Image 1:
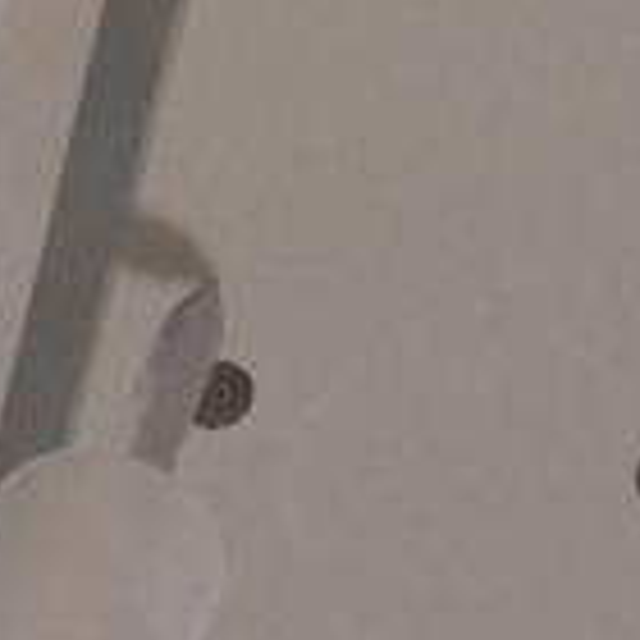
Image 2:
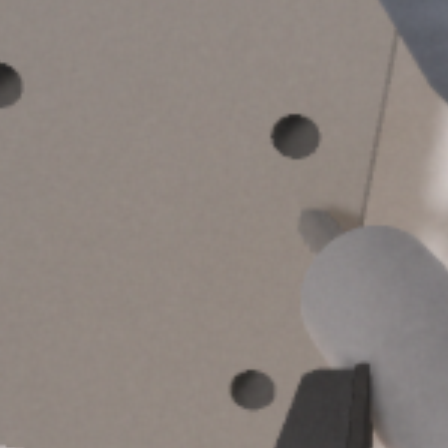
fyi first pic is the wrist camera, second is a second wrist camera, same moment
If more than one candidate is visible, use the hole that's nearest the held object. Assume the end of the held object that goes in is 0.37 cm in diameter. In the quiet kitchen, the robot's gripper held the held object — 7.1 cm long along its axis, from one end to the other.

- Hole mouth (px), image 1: [214, 394]
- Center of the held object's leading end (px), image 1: [214, 278]
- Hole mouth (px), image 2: [295, 136]
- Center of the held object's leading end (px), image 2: [303, 210]
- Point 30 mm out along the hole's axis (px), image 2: [263, 285]
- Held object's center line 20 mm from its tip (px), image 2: [355, 275]
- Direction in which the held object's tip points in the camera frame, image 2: [-0.30, -0.20, 0.93]
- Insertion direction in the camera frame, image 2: [0.02, -0.36, 0.93]
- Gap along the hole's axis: 0 mm
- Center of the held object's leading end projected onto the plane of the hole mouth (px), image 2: [303, 209]
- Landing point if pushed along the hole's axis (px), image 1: [214, 277]
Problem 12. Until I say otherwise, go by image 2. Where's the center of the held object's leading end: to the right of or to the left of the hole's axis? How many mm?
2 mm right
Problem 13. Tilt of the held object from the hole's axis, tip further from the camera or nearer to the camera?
Further
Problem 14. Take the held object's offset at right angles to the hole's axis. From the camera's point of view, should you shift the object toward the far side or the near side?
The near side
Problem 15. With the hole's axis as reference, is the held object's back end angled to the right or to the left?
Right
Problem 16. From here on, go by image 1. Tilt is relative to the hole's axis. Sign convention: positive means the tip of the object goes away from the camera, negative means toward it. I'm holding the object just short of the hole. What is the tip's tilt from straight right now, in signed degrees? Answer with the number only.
-3
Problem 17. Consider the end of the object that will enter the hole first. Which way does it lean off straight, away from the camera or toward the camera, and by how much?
Toward the camera, 3°
